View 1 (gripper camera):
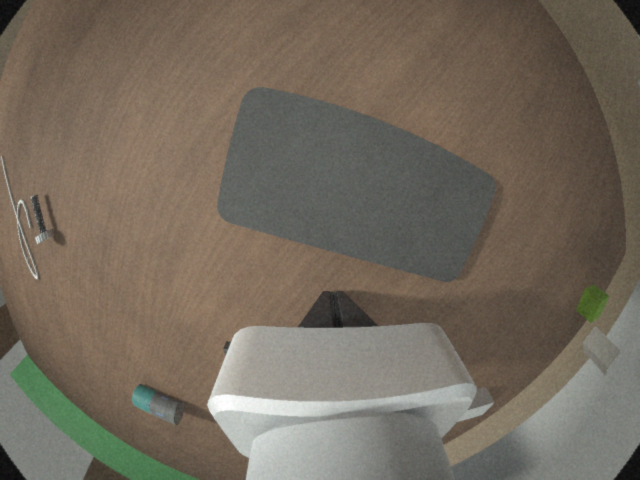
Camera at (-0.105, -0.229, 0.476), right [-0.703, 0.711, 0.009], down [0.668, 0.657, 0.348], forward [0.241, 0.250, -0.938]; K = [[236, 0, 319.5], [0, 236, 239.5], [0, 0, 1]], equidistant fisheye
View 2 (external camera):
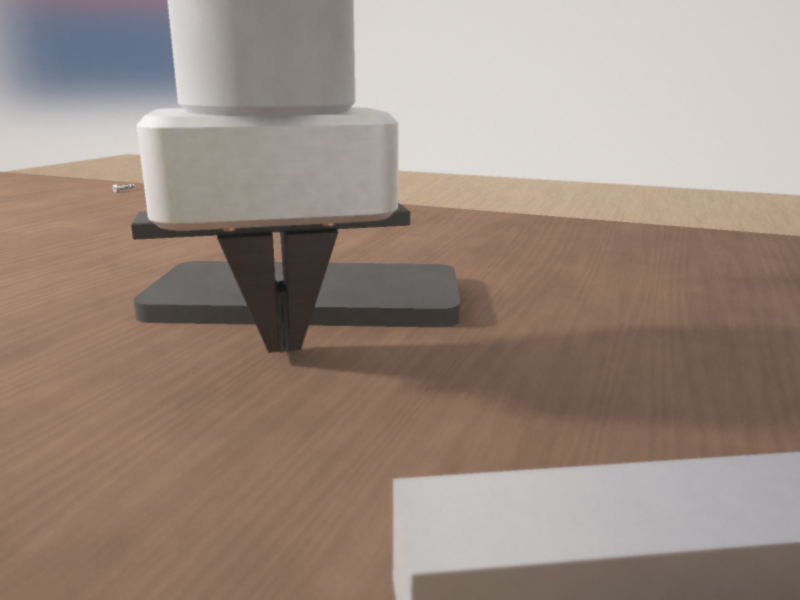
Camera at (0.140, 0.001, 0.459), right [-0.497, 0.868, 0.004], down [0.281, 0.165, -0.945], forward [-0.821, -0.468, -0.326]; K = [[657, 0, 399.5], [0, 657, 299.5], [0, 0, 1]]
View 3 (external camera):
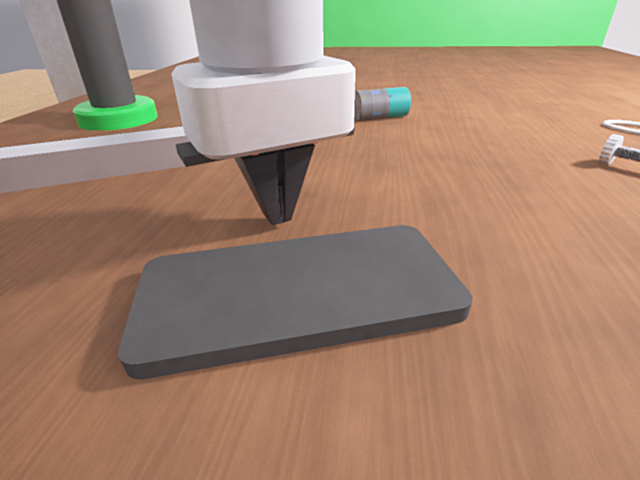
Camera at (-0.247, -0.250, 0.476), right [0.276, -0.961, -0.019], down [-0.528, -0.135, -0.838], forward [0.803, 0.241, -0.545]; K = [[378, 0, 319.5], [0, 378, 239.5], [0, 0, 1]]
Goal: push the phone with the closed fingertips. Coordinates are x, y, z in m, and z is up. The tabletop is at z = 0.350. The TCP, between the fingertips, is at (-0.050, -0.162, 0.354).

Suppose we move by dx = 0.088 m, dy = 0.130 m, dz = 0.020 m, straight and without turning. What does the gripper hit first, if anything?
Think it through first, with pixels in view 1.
Path of the gripper's tip: (332, 301) to (358, 430)
Height above the table: 0.004 m to 0.025 m
After 0.130 m, a finger hits the steel bar at (347, 426).
Answer: The steel bar

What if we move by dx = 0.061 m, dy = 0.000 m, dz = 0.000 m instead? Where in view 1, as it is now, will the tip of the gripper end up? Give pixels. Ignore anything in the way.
(272, 347)

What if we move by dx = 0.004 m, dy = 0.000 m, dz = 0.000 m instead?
(328, 304)

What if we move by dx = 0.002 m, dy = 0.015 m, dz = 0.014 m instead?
(348, 330)
